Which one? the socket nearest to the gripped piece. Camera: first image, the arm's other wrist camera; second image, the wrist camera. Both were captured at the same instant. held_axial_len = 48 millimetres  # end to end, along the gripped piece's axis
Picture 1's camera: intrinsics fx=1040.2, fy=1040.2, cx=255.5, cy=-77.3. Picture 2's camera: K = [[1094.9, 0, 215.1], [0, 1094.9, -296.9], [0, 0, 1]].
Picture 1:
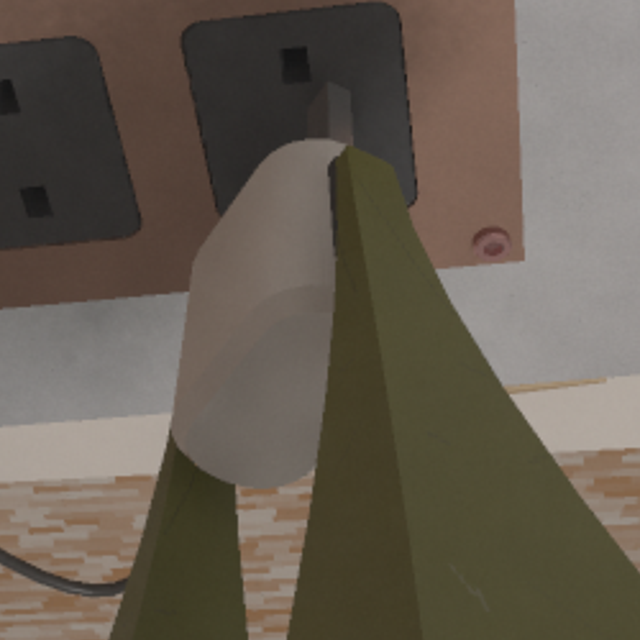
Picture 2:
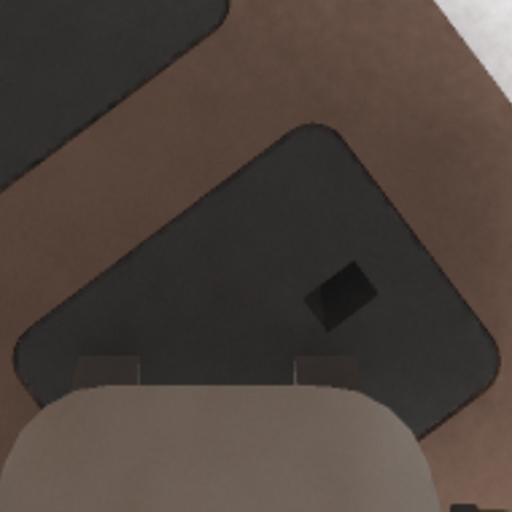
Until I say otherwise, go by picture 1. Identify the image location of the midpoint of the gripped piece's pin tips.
[293, 146]
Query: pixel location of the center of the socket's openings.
[303, 121]
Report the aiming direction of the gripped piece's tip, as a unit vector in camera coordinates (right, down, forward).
[0.05, -0.45, 0.89]
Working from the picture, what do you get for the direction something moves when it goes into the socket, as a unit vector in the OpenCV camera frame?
[0.02, -0.46, 0.89]
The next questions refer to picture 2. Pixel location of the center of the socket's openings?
[256, 360]
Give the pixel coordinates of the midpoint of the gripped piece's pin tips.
[217, 373]
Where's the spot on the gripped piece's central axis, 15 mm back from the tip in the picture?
[216, 469]
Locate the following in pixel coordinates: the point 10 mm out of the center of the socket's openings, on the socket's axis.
[260, 422]
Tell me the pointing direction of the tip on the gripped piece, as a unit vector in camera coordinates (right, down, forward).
[0.00, 0.04, 1.00]
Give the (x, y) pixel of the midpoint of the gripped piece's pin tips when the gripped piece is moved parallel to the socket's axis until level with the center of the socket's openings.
[217, 364]
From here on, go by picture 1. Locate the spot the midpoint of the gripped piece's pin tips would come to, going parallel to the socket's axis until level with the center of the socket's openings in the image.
[293, 140]
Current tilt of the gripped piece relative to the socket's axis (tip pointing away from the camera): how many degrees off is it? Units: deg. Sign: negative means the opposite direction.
1
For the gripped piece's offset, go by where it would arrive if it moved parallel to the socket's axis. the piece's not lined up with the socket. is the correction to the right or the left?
to the right
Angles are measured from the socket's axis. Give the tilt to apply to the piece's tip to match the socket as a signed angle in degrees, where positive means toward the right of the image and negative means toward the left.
-2°
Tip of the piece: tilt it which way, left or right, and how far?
2° to the left
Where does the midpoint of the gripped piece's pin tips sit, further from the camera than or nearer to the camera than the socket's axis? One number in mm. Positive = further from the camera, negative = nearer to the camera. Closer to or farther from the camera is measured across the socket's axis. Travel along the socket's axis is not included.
3.7
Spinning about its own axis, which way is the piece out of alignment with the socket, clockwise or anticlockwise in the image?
It's out clockwise.
